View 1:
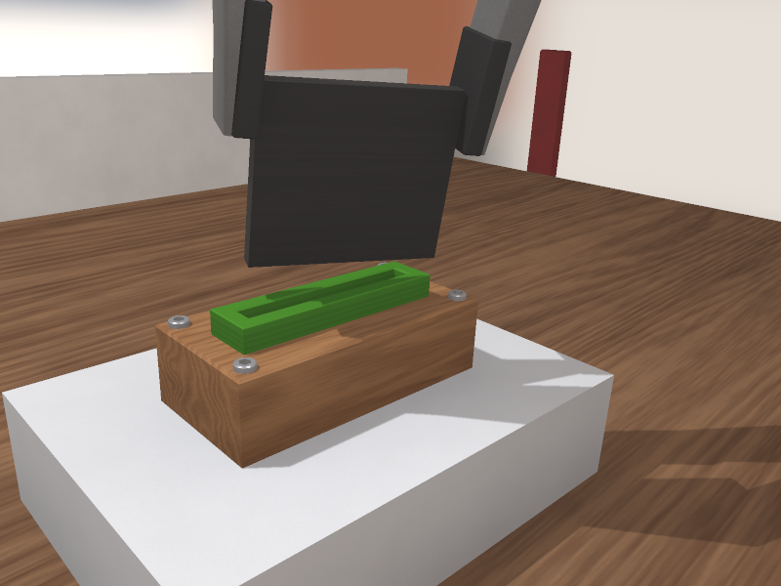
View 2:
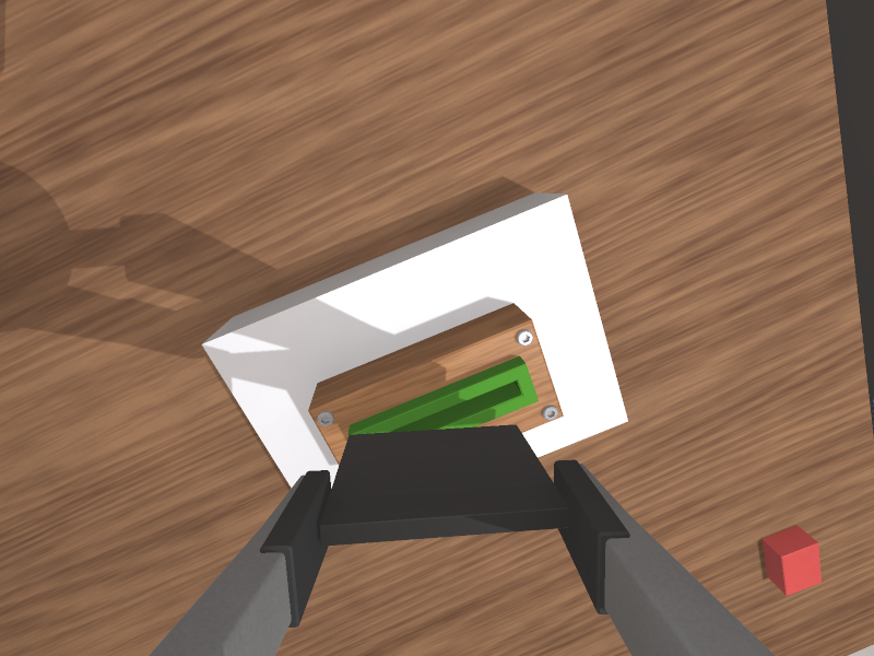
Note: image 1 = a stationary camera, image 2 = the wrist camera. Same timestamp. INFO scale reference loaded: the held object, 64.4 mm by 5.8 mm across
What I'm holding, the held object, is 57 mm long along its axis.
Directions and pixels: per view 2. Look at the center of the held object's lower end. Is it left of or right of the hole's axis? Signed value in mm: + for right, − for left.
-5.7

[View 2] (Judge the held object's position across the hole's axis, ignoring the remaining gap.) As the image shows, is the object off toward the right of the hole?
No

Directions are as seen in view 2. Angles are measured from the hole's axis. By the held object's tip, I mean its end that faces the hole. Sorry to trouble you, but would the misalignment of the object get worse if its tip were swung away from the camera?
Yes

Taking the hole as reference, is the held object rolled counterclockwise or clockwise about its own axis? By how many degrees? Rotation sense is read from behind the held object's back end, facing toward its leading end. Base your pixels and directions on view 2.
20 degrees clockwise

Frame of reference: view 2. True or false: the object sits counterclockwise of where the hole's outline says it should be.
False.

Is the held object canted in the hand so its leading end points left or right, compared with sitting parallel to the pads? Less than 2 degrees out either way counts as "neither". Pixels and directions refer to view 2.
Left
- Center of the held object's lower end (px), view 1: [343, 258]
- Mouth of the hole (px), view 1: [328, 289]
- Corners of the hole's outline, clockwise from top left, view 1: [236, 310], [393, 267], [407, 272], [249, 317]
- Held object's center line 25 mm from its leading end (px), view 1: [352, 187]
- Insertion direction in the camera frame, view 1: [-0.04, 0.93, 0.36]
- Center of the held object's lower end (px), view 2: [434, 436]
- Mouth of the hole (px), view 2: [444, 418]
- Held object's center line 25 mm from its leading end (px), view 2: [438, 467]
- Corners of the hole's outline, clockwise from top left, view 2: [366, 441], [517, 381], [522, 395], [373, 455]
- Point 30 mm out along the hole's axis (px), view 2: [456, 462]
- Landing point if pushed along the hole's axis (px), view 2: [431, 423]
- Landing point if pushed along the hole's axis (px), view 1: [342, 286]
